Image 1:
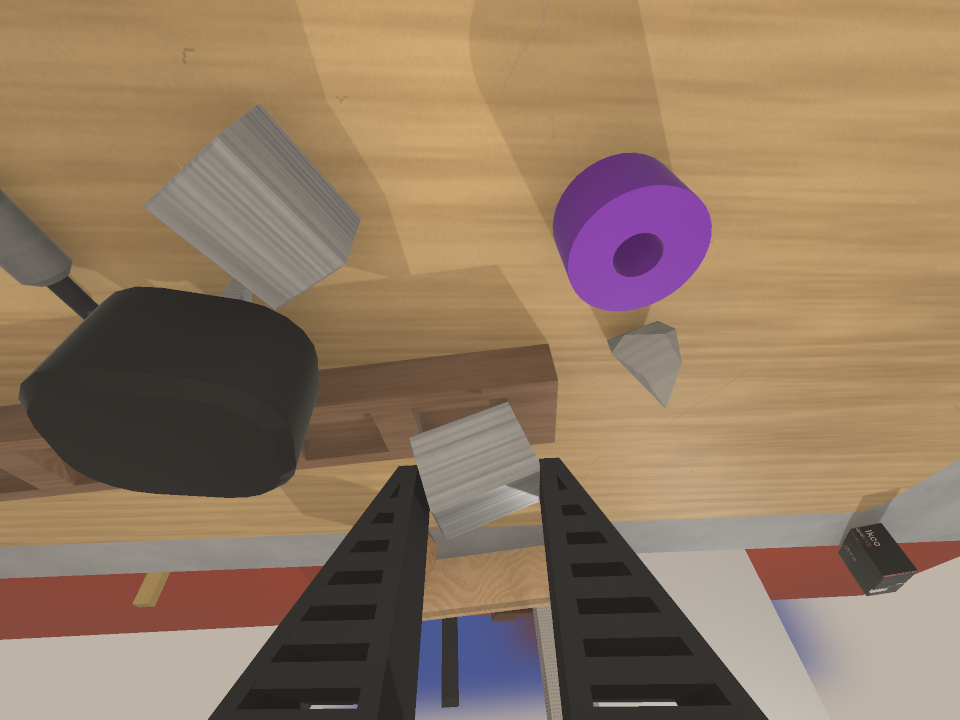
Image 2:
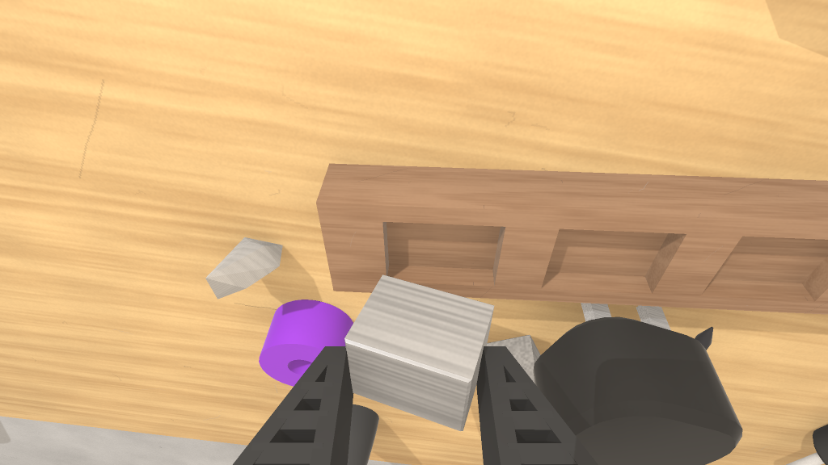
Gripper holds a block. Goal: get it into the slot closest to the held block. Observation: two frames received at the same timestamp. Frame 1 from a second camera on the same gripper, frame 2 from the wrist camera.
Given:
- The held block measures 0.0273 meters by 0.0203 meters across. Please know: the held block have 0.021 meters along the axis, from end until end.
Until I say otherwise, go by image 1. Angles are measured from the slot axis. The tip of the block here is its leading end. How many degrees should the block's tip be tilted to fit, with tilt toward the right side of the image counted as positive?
17°

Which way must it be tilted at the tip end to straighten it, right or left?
right

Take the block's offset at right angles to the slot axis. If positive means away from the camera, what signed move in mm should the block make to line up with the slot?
+10 mm

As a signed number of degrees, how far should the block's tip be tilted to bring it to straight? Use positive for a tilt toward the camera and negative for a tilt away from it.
-2°
